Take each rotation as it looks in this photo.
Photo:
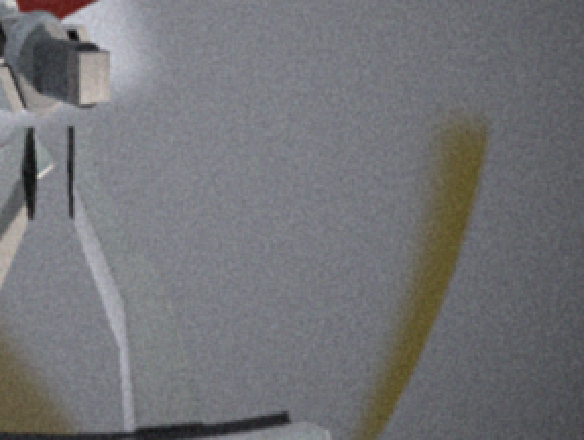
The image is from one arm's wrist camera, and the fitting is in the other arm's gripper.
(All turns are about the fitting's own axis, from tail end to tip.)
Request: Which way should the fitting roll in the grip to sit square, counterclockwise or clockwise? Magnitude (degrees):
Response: Counterclockwise, 21 degrees
